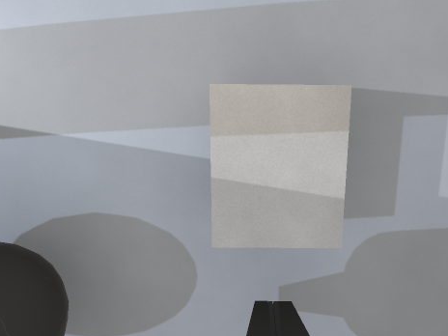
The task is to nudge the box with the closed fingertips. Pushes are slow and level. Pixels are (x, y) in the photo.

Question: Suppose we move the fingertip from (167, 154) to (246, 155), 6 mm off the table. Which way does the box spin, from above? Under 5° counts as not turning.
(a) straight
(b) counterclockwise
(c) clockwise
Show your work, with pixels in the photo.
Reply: In the photo, it goes mostly right.
The center of mass is at (276, 161). Projected to the push's height, it's at (274, 157).
The push's line passes through the center of mass.
Pushing right, through the center of mass, slides it with almost no turn.
Answer: a
